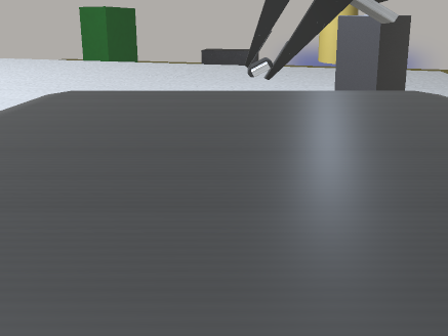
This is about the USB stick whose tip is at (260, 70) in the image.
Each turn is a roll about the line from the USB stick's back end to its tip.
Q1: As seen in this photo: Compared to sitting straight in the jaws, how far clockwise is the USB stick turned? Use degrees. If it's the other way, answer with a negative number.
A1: 30

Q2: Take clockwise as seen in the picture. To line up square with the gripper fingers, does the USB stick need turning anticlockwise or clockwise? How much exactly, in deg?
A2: 30° anticlockwise
